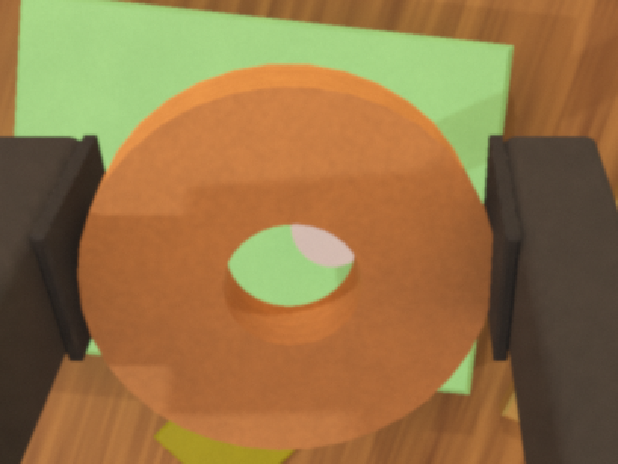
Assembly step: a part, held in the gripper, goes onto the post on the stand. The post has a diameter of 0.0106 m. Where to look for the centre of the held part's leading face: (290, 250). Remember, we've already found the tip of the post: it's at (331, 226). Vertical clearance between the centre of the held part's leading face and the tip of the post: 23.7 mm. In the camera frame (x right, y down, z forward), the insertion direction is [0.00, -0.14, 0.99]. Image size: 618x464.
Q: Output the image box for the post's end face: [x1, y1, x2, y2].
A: [291, 185, 372, 266]

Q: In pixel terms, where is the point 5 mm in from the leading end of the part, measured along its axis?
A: (292, 274)

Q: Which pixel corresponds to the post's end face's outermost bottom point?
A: (332, 266)

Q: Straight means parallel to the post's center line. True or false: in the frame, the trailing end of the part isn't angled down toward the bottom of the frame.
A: False

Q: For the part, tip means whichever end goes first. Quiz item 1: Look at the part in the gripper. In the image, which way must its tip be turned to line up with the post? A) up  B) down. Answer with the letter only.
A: B

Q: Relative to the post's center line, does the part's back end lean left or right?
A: right

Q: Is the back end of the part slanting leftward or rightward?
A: It slants rightward.

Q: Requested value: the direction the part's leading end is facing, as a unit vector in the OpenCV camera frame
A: [-0.13, -0.45, 0.88]

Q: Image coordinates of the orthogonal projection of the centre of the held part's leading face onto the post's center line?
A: (315, 254)

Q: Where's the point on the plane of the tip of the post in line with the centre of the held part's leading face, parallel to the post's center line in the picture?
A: (312, 223)

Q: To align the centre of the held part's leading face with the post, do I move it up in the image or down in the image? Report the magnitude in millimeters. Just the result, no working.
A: 0.4 mm down

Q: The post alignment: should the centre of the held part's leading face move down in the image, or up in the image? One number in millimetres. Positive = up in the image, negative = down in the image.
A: -0.4

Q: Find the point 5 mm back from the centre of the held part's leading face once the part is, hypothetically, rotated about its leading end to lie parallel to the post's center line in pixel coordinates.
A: (285, 258)
